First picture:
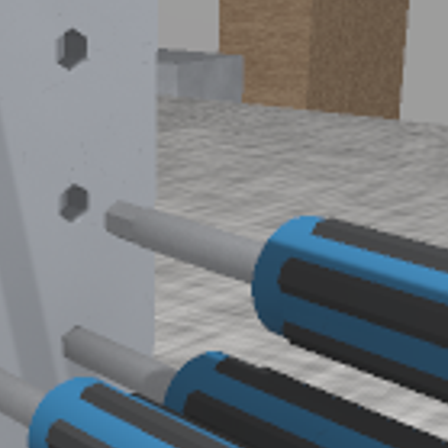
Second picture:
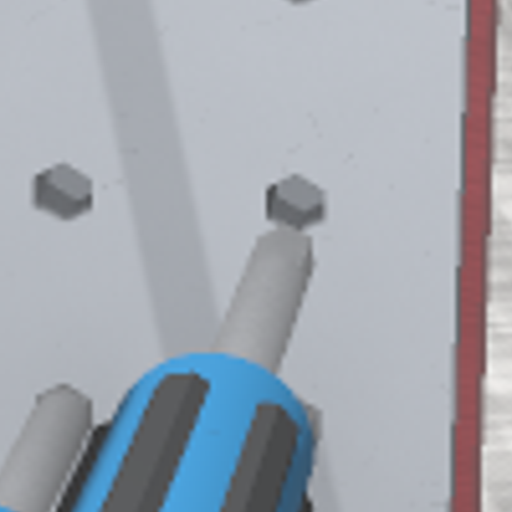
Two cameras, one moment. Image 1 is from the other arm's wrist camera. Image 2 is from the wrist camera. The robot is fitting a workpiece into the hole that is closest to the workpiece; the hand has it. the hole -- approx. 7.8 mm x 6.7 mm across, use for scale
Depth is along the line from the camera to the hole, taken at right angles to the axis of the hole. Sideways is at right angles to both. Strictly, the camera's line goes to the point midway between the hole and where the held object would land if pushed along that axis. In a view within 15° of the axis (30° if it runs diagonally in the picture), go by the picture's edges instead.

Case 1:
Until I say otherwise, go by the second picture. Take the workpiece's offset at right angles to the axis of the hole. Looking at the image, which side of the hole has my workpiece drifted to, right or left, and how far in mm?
Right, 0.9 mm
